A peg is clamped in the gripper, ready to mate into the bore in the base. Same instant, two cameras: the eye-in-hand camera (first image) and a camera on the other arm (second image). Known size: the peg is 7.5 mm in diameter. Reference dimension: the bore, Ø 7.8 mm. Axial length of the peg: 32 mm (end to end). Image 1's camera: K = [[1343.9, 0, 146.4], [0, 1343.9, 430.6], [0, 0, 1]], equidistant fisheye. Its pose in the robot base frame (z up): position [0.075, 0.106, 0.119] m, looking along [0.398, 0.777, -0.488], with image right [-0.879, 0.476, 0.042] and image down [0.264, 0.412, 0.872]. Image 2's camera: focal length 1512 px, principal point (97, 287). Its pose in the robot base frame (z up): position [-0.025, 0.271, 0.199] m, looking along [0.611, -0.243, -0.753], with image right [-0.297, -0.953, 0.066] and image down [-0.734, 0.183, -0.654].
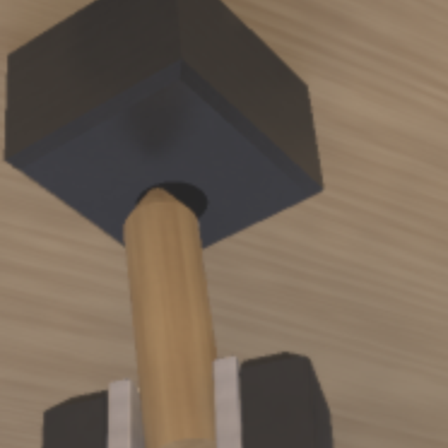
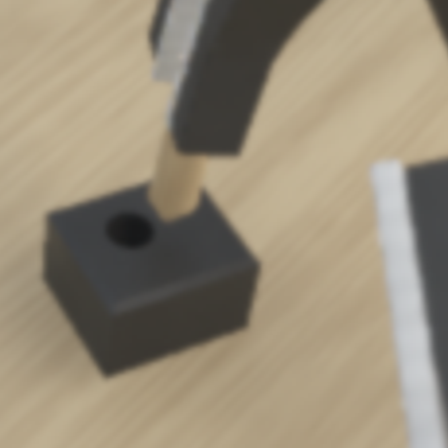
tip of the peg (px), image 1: (156, 195)
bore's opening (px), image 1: (171, 204)
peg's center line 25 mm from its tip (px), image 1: (181, 393)
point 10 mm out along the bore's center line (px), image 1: (176, 280)
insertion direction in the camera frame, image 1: [-0.04, -0.87, 0.49]
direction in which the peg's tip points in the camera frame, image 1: [-0.08, -0.83, 0.55]
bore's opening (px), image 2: (130, 230)
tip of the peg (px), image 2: (167, 215)
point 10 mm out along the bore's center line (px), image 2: (135, 184)
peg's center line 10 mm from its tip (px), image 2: (179, 171)
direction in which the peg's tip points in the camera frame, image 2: [-0.14, 0.61, 0.78]
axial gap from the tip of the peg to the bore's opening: 3.0 mm
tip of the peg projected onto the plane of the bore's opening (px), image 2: (165, 228)
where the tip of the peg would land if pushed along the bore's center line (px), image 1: (155, 173)
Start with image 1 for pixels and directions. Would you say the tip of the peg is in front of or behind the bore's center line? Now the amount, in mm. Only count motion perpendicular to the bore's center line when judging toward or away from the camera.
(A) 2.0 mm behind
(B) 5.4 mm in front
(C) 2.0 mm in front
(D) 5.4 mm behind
B
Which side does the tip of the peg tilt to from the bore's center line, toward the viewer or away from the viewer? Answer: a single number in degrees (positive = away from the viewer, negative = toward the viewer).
4
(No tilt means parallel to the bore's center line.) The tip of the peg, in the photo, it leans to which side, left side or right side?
left
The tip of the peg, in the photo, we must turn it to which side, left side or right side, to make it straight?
right
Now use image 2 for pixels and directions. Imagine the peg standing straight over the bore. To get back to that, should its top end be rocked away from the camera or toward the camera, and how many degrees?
Away from the camera, 3 degrees.
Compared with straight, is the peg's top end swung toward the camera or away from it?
The top end is swung toward the camera.
